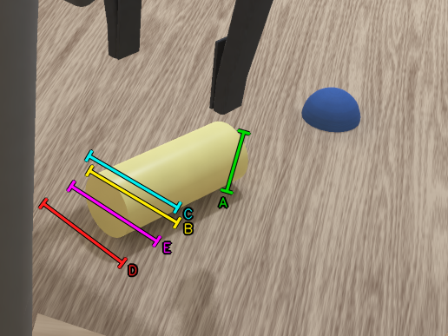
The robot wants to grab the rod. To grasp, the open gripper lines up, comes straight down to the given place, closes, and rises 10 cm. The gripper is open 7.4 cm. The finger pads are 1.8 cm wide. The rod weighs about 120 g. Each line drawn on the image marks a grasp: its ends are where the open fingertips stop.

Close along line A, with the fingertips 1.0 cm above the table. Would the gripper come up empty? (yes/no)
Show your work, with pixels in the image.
Open fingertips: (226, 191) and (243, 132)
Way in: a finger hits the rod at (215, 161).
Answer: yes
